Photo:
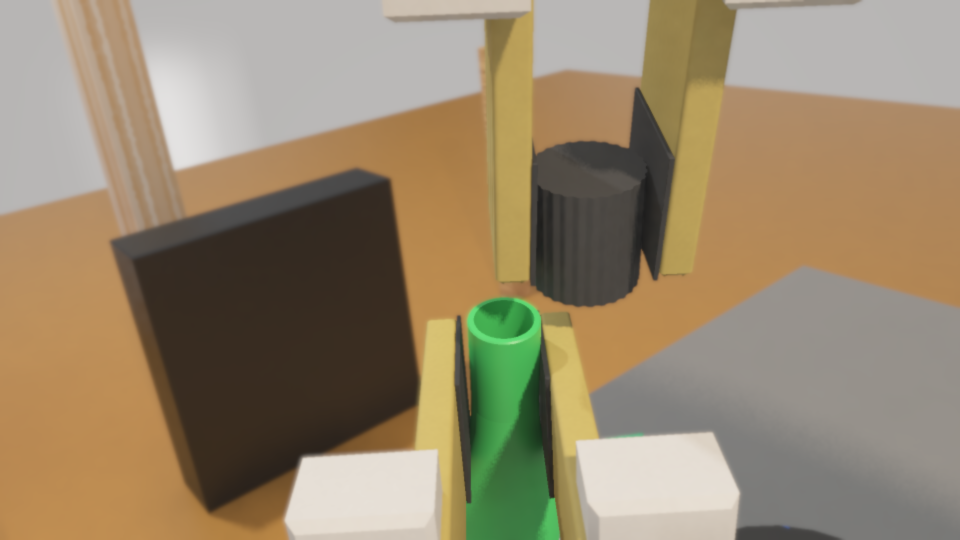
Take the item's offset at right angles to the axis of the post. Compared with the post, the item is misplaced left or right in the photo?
Right

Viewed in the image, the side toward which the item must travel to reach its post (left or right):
Left

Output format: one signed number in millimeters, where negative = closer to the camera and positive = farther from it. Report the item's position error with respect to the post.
9.4

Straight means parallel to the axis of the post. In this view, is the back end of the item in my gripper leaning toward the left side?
Yes
